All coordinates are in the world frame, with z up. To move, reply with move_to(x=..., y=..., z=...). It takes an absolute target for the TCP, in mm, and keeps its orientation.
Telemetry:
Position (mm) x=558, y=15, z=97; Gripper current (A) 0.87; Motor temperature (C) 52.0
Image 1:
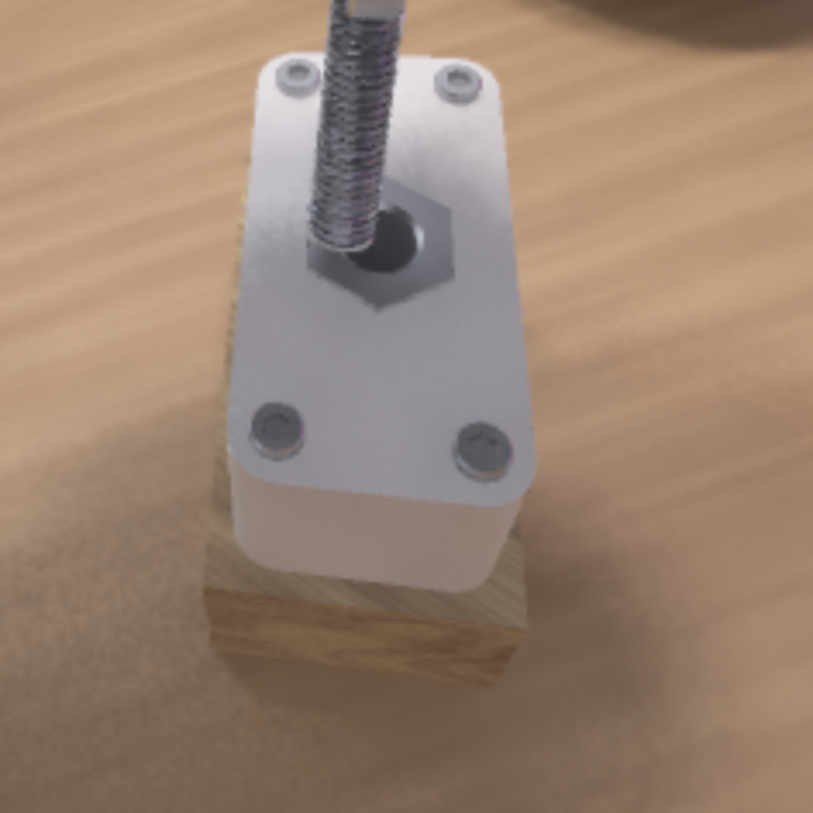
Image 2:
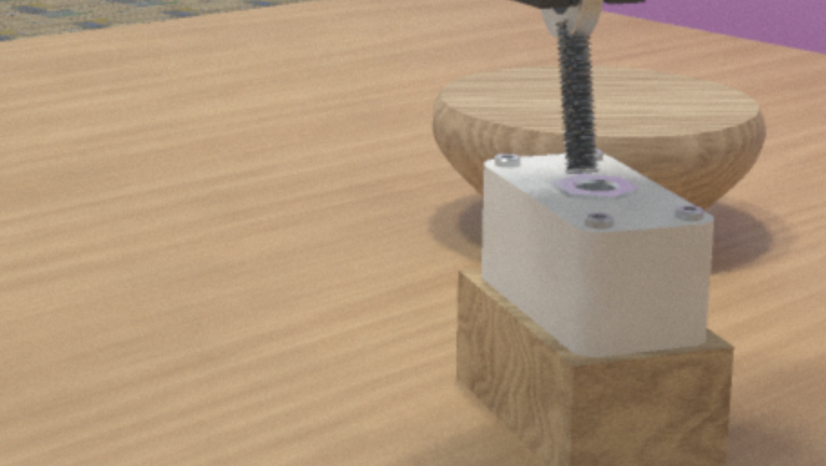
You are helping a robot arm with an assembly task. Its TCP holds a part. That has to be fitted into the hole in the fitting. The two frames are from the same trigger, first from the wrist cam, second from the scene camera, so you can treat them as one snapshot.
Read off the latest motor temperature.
52.0 C
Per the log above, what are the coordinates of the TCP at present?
x=558, y=15, z=97
